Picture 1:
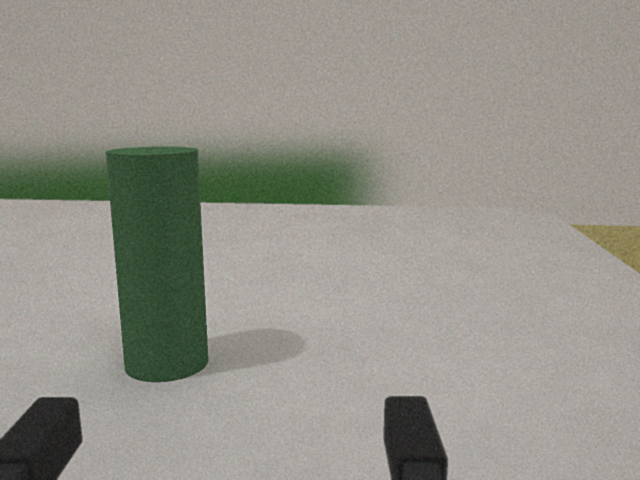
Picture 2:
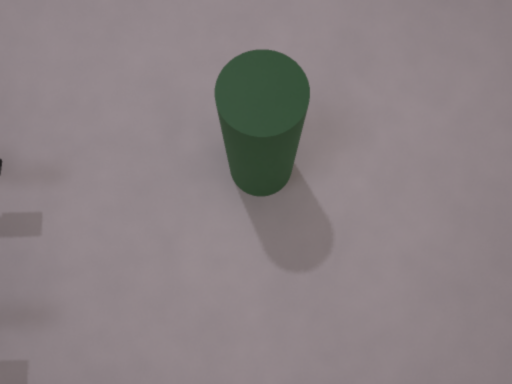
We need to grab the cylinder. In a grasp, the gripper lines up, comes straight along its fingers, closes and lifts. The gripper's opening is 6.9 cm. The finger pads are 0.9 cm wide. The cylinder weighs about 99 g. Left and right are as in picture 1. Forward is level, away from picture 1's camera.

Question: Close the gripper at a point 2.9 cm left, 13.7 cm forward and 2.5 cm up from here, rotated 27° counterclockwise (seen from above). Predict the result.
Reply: A finger hits the cylinder on the way in.
